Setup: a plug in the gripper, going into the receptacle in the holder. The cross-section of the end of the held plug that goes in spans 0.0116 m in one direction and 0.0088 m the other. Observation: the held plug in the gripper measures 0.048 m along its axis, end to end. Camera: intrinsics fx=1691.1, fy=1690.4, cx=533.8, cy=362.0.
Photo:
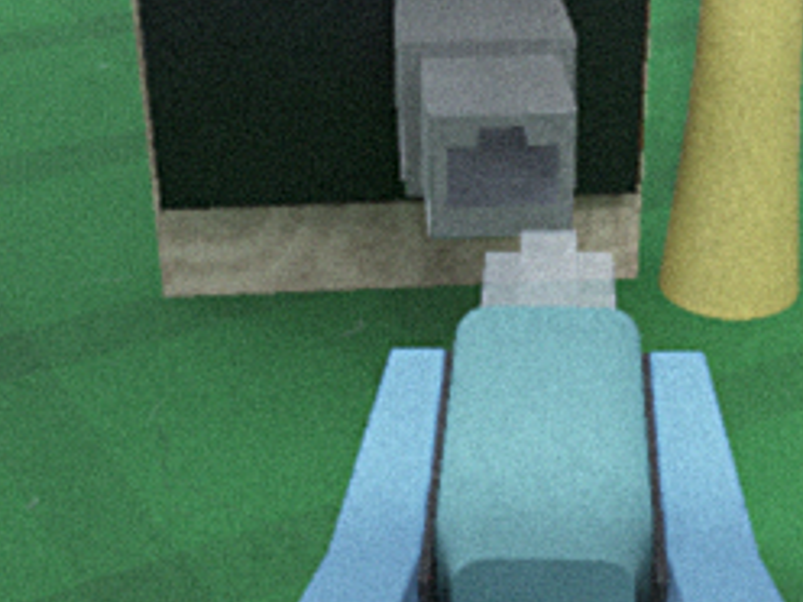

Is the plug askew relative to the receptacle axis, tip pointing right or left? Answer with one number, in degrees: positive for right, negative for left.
7
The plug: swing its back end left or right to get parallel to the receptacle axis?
right
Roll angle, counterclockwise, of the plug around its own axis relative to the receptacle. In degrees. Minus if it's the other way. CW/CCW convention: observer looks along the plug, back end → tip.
1
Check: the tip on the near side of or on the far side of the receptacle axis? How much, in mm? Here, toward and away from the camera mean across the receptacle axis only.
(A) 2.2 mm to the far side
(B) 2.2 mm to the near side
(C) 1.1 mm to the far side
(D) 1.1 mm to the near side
B
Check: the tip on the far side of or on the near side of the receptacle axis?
near side
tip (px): (549, 282)
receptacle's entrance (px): (502, 176)
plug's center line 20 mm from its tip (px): (546, 398)
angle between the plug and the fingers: 0 degrees
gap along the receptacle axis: 29.1 mm
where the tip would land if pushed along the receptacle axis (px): (516, 154)
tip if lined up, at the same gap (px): (533, 307)
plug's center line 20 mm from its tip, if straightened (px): (578, 397)
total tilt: 7 degrees
